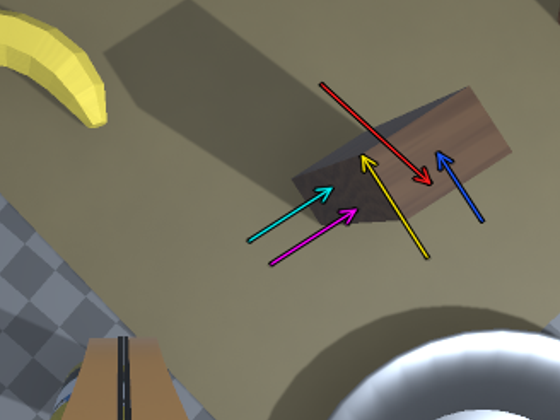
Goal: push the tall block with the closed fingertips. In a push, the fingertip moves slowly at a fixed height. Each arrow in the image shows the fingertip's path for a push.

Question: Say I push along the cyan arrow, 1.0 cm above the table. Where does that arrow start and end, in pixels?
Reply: From (249, 240) to (330, 188)

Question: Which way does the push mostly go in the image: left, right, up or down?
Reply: right

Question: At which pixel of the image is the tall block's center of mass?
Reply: (382, 167)

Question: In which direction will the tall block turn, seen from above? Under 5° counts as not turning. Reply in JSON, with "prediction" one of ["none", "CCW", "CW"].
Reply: {"prediction": "none"}
